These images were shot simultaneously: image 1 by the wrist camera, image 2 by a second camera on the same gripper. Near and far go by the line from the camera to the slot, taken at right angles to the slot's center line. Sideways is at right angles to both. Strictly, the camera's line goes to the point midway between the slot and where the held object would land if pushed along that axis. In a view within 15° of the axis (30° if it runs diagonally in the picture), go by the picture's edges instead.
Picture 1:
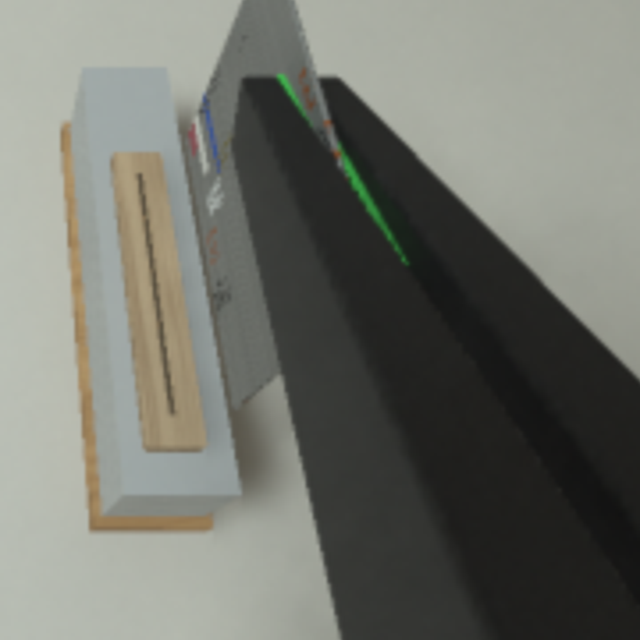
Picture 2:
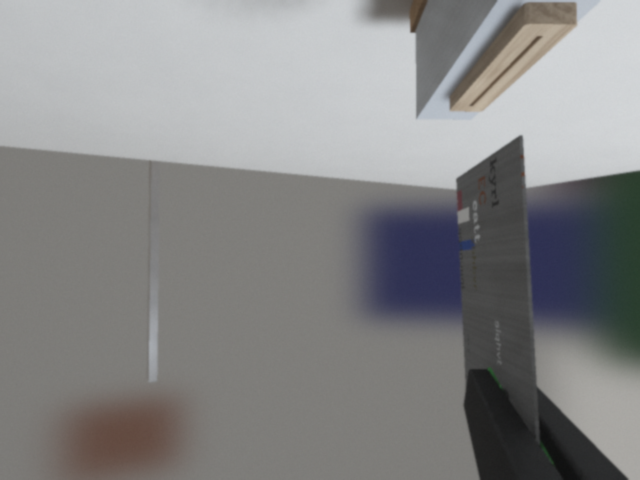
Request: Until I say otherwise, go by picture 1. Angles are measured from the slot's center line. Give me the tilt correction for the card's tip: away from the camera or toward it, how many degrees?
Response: Toward the camera, 2°

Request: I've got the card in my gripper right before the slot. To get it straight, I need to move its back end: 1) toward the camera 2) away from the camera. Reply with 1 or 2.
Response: 2

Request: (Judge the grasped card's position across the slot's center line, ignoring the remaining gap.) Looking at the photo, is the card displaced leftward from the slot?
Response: No

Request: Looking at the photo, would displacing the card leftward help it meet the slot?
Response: Yes
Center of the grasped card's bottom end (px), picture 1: (208, 262)
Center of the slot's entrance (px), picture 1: (154, 283)
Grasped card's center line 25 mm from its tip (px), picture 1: (231, 225)
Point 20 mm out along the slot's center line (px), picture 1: (169, 256)
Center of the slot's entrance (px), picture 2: (498, 78)
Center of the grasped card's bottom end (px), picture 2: (483, 160)
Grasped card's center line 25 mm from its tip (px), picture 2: (486, 240)
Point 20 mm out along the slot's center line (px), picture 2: (499, 139)
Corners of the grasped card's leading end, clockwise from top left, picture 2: (457, 177), (517, 136), (520, 136), (459, 177)
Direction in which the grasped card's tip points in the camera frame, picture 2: [-0.03, -1.00, 0.06]
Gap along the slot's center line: 27.6 mm
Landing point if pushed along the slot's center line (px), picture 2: (482, 73)
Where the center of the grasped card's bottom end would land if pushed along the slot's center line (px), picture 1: (185, 299)

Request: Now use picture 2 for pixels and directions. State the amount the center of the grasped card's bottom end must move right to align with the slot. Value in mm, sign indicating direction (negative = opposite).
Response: 5.0

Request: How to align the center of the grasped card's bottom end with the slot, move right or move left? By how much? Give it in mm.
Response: 5.0 mm right
